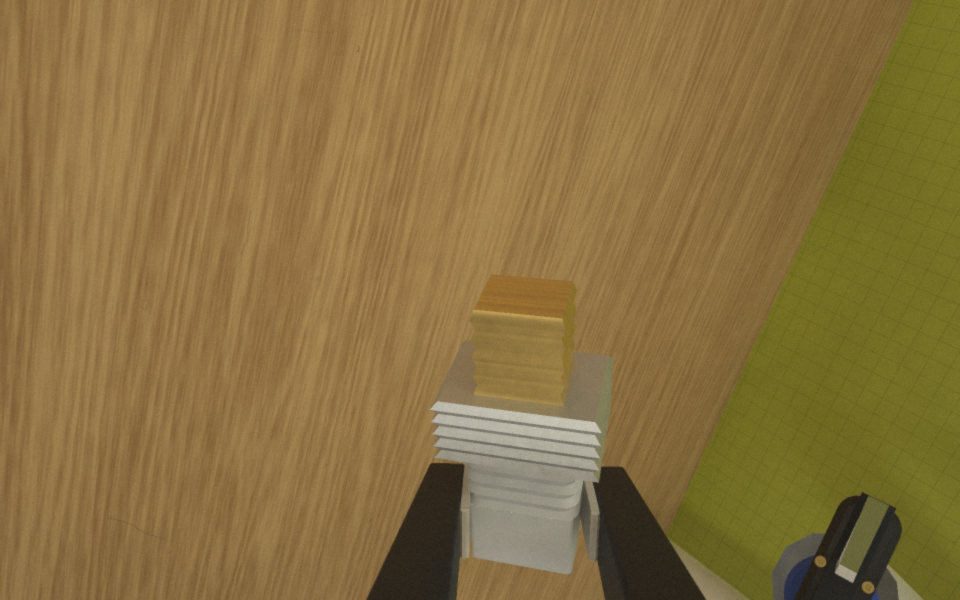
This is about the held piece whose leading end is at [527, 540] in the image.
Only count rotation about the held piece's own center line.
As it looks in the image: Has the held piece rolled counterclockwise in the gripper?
No
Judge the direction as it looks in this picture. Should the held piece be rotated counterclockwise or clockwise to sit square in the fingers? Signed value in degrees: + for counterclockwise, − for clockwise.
12.8
